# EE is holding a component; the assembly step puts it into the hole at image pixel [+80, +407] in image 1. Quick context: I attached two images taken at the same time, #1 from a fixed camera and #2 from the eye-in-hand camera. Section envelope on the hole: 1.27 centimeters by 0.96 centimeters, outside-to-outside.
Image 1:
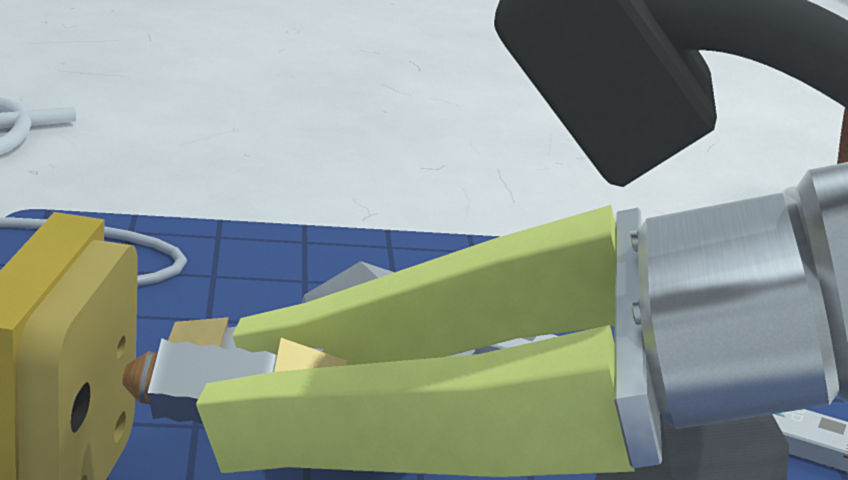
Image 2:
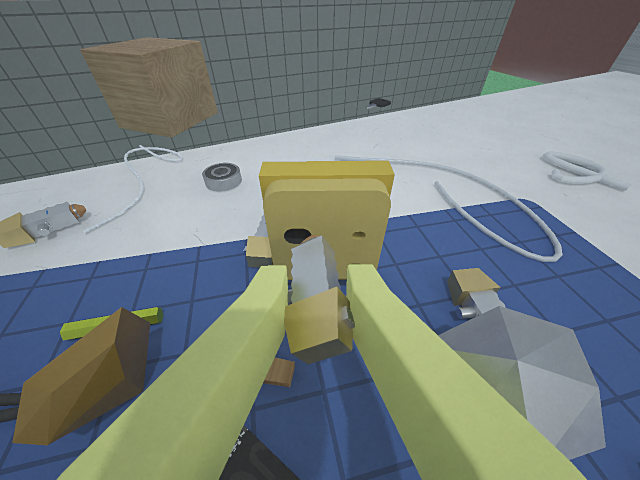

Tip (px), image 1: (125, 374)
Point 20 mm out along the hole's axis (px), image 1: (169, 421)
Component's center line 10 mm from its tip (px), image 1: (169, 380)
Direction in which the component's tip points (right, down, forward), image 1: [-0.99, -0.12, 0.02]
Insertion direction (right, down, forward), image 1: [-0.99, -0.15, 0.07]
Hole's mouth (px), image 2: (297, 236)
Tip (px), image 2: (312, 238)
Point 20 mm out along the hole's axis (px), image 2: (295, 270)
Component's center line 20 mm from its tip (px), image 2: (315, 275)
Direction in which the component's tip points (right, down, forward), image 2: [-0.08, -0.69, 0.72]
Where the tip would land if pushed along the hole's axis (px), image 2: (312, 226)
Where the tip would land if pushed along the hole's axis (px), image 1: (91, 369)

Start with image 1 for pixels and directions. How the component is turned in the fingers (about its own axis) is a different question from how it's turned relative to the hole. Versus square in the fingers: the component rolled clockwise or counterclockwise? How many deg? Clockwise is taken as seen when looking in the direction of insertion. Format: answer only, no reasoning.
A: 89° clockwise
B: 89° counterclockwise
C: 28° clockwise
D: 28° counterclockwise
D

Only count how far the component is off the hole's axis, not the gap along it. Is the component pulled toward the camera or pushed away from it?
pushed

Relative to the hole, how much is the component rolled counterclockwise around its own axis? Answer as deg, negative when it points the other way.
28

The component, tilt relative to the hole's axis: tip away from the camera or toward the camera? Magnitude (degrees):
Toward, 3°

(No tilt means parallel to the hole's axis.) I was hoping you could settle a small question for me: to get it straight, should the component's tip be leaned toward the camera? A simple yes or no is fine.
No

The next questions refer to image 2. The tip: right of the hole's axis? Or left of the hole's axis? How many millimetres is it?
Right, 6.4 mm

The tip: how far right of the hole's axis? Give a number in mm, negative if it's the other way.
6.4
